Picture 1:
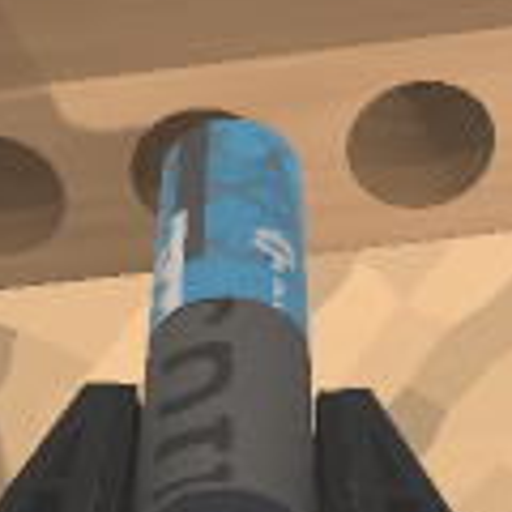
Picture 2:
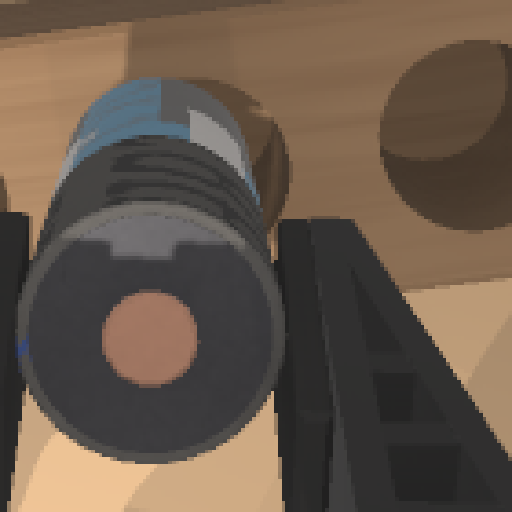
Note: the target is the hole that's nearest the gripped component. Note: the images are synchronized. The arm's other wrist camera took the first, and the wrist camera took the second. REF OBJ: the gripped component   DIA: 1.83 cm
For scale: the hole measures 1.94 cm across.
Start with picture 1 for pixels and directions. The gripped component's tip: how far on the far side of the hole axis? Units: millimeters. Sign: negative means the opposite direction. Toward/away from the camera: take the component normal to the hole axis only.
1

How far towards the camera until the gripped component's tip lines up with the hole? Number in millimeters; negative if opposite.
1
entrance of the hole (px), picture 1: (204, 172)
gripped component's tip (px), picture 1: (232, 177)
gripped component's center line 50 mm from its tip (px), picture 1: (226, 442)
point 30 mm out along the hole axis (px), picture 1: (201, 315)
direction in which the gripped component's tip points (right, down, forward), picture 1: [0.00, -0.64, 0.77]
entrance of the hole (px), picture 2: (193, 173)
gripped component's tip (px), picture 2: (157, 167)
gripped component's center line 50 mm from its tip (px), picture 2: (152, 283)
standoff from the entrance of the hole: 0 mm
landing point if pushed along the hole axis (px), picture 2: (157, 167)
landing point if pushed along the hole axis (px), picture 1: (232, 176)

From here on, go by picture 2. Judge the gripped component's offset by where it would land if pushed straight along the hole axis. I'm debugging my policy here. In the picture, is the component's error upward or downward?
Upward

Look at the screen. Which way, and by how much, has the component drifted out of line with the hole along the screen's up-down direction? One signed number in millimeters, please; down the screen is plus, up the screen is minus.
-1 mm
